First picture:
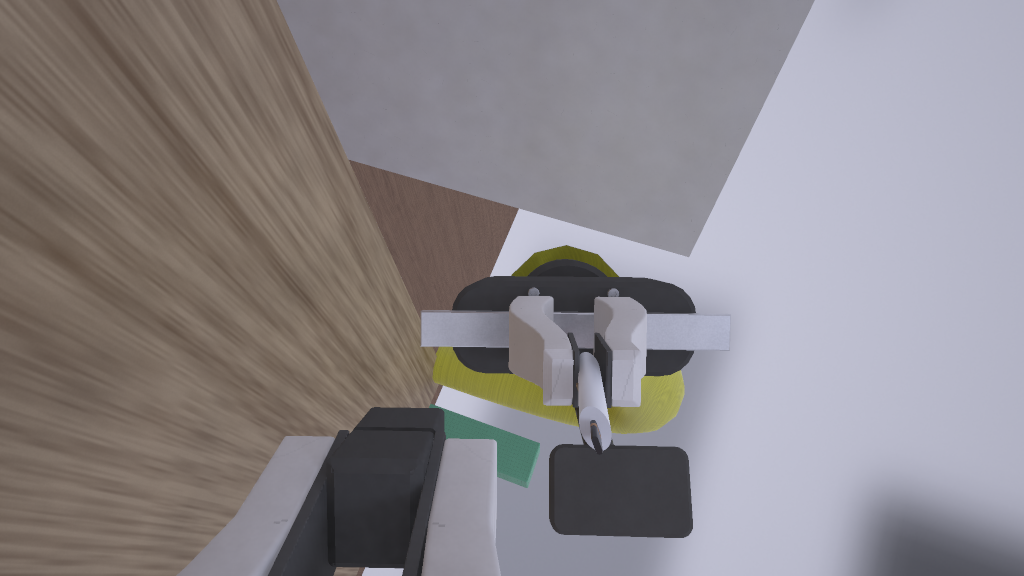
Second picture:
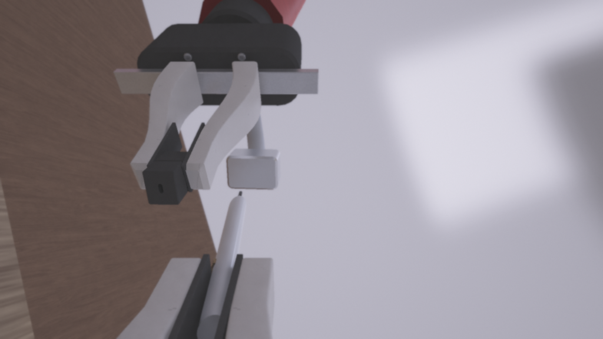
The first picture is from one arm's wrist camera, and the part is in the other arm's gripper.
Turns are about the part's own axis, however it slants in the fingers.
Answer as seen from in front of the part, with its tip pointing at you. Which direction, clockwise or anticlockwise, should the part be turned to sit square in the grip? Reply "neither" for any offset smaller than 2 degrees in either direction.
Clockwise
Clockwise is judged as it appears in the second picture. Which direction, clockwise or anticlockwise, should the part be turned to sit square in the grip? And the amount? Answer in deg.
21 degrees anticlockwise
